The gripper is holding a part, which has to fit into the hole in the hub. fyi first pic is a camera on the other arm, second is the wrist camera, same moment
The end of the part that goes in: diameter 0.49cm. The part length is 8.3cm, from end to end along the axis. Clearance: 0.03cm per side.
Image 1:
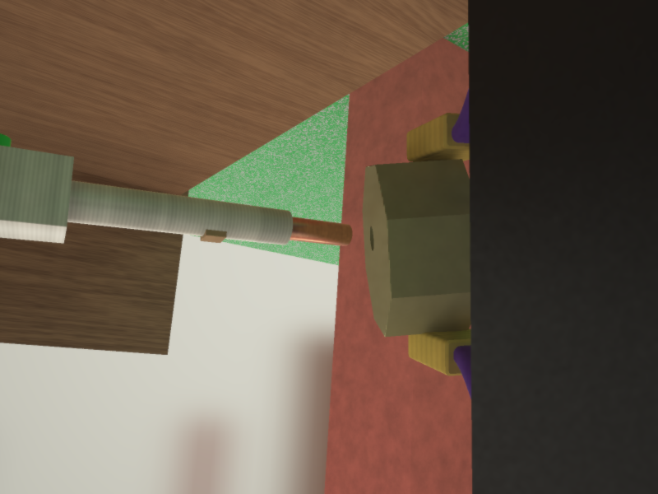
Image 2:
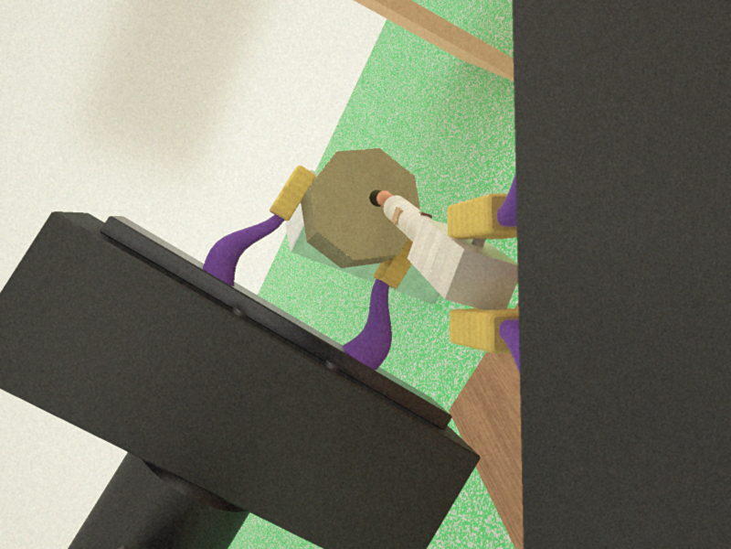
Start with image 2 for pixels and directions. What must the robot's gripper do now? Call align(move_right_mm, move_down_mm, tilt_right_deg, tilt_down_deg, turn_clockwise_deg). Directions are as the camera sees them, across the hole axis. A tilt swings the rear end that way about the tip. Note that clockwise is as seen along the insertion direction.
align(-0.5, -1.4, 3, -26, 0)
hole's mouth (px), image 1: (371, 238)
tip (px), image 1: (347, 235)
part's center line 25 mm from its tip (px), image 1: (238, 222)
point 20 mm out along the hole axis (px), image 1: (282, 244)
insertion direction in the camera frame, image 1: [1.00, -0.07, 0.05]
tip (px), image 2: (384, 198)
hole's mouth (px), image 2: (377, 198)
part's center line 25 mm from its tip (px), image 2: (404, 215)
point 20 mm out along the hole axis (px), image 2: (397, 181)
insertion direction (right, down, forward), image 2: [-0.26, 0.14, 0.95]
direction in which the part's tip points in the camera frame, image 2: [-0.19, -0.30, 0.93]
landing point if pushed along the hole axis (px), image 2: (379, 202)
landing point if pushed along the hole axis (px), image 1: (372, 233)

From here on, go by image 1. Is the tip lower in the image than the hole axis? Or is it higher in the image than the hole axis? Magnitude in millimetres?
1.1 mm higher

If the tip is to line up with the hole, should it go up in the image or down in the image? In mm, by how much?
1.1 mm down
